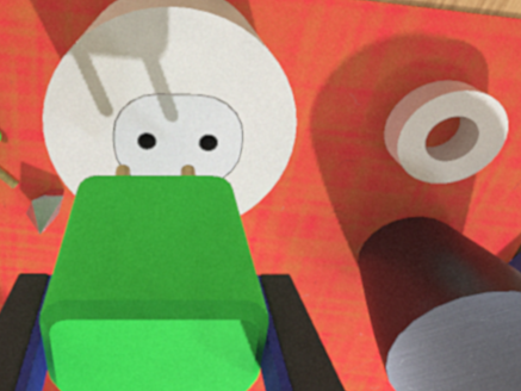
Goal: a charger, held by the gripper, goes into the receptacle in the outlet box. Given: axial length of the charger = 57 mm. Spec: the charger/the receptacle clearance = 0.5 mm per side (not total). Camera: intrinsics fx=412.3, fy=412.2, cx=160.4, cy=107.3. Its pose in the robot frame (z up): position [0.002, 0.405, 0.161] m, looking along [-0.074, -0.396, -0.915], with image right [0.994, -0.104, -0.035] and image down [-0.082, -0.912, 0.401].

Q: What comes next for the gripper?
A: Tilt the charger's back end 3° left, pivoting on its tip. Shift the charger 6.3 mm right and 4.7 mm toward the camera. Then push it straight in.

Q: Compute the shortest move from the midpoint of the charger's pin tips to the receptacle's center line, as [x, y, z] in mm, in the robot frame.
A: [6.8, 3.8, 0.0]

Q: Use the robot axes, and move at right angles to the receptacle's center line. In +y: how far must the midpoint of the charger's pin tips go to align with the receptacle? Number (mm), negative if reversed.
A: 3.8

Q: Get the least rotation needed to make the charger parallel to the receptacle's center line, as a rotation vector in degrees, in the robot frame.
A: [-2, -2, 0]

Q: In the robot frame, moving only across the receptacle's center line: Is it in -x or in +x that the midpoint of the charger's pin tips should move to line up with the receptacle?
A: +x
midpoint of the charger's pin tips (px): [155, 169]
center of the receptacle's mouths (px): [177, 142]
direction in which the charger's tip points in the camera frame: [-0.01, -0.42, 0.91]
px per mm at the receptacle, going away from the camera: 2.9
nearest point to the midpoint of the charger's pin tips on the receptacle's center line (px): [177, 156]
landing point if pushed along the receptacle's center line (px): [156, 154]
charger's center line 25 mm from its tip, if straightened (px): [150, 226]
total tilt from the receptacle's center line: 3°
